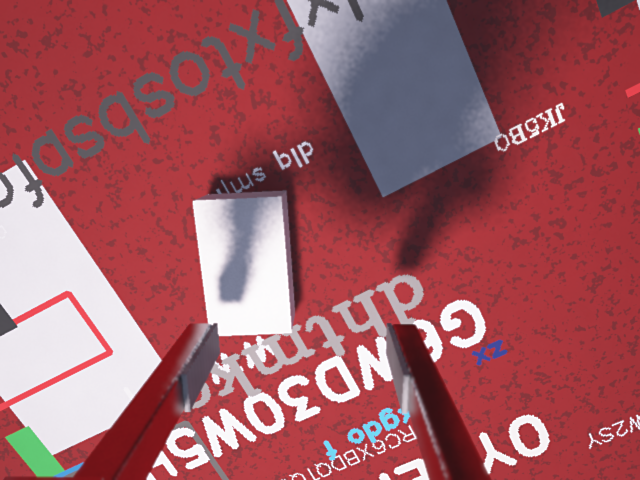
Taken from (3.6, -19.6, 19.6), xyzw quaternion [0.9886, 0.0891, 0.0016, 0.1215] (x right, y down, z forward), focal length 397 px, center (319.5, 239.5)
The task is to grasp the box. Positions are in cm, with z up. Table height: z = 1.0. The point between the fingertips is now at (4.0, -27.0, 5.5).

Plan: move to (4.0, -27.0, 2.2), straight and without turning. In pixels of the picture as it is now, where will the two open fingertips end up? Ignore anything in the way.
(238, 303) and (375, 303)

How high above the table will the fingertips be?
1.2 cm

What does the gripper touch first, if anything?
The box

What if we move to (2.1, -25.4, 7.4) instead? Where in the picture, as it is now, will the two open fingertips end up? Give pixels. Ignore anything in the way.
(152, 310) and (348, 310)

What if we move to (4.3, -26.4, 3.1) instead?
(241, 301) and (387, 301)

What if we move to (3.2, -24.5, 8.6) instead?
(176, 307) and (394, 307)
